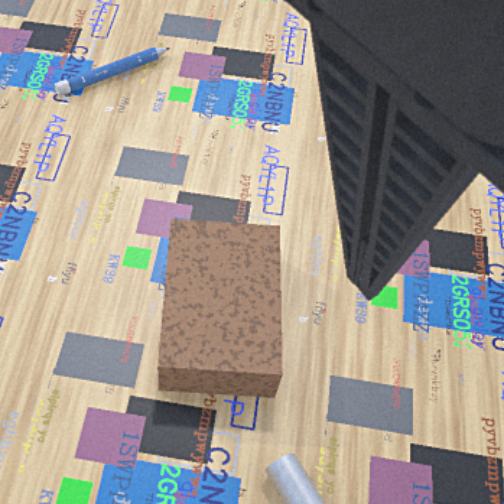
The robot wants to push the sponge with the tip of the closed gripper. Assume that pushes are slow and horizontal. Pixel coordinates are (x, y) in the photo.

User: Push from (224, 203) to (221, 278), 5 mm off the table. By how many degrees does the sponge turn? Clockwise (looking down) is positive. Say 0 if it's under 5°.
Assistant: 0
